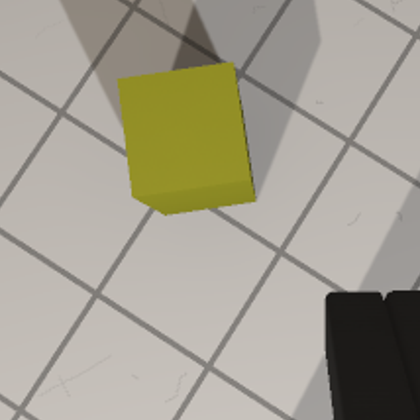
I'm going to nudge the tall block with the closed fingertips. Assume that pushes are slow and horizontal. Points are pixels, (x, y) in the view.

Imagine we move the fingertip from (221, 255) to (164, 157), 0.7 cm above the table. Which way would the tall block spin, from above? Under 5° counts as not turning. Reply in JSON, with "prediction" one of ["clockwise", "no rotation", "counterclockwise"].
{"prediction": "clockwise"}
